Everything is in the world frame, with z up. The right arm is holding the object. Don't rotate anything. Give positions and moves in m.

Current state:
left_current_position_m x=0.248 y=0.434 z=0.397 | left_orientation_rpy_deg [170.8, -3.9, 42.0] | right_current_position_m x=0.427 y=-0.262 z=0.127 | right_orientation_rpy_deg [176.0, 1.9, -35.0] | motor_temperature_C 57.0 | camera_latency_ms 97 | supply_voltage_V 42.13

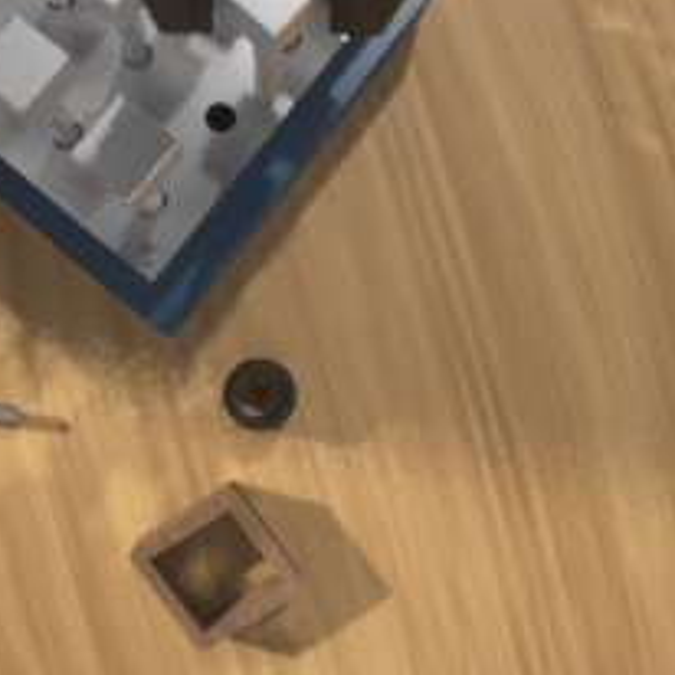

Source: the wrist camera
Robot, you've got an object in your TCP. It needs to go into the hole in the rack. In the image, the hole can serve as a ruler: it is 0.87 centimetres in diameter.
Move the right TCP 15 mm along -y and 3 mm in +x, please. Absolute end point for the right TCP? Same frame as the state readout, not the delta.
x=0.430 y=-0.277 z=0.127
